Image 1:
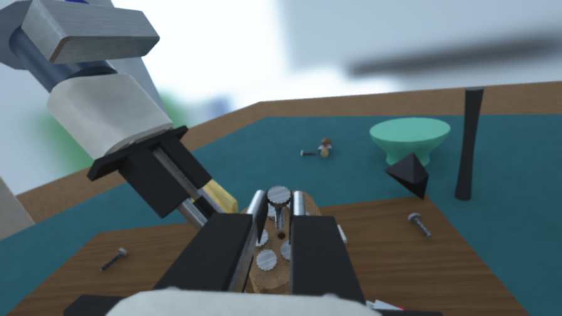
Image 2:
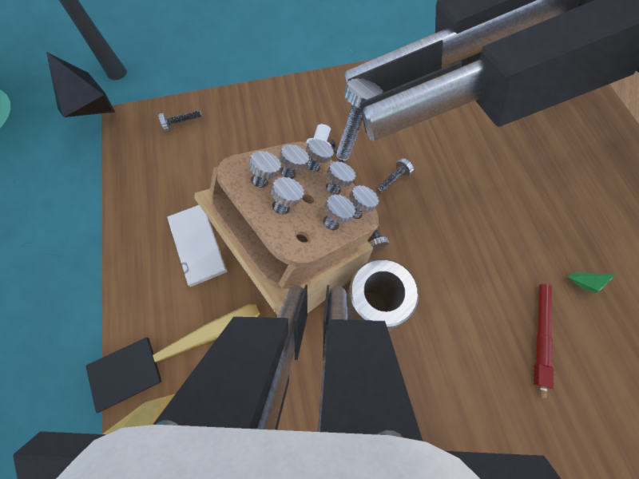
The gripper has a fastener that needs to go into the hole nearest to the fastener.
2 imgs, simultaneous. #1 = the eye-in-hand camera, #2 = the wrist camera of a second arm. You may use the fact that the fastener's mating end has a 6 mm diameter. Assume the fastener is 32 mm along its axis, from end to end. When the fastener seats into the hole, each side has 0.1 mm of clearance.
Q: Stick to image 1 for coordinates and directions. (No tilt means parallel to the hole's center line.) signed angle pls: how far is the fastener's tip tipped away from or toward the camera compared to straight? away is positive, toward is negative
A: -9°

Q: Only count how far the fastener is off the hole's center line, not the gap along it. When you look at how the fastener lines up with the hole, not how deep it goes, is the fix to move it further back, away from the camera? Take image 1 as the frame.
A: Yes
